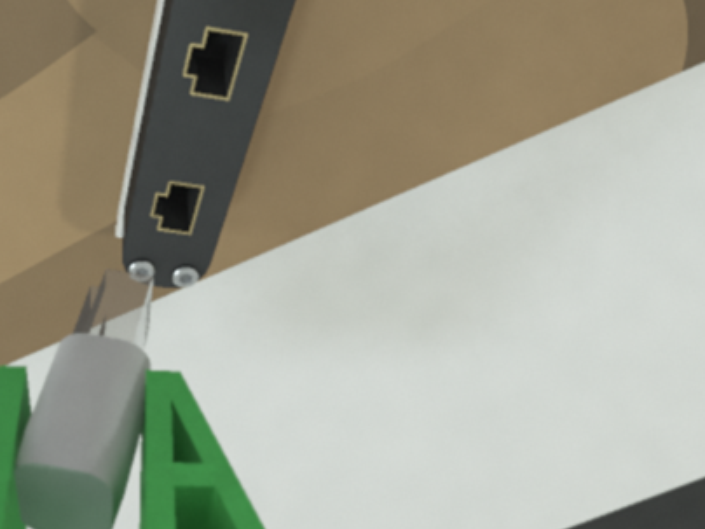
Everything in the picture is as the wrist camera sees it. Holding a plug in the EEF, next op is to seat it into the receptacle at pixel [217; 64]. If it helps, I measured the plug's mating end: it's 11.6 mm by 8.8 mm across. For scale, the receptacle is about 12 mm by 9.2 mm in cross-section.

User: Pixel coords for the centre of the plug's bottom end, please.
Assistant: [128, 303]
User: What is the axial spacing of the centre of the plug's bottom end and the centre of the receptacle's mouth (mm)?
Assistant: 64.4
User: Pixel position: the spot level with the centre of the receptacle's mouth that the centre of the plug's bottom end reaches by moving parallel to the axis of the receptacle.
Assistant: [134, 76]
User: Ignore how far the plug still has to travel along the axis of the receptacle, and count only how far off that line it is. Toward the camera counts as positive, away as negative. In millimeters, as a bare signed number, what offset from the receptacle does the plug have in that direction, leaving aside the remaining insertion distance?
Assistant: -0.8
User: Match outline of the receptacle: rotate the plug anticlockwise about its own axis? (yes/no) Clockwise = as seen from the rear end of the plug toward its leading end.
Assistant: no
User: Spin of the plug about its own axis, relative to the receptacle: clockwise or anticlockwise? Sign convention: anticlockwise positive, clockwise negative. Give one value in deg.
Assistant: 8
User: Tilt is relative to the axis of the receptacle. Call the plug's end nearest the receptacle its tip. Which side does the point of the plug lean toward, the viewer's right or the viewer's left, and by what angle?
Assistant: The viewer's right, 11°
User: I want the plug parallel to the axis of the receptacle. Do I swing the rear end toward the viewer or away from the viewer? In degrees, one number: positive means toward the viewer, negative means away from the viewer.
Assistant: -3
